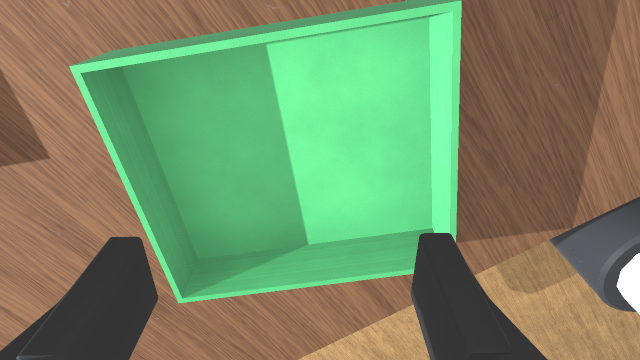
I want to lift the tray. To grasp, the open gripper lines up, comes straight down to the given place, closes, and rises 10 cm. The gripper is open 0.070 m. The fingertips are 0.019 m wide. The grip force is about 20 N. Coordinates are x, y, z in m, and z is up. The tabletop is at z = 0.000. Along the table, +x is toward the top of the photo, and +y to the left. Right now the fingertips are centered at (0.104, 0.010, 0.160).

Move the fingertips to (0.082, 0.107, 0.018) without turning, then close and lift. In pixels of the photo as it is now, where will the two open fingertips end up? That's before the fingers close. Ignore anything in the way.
(89, 140) and (202, 139)

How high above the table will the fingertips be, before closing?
0.018 m

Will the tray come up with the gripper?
Yes.

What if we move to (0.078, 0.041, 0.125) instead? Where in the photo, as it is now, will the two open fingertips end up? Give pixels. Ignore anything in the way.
(120, 259) and (305, 257)

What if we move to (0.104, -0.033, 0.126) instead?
(314, 200) and (515, 198)
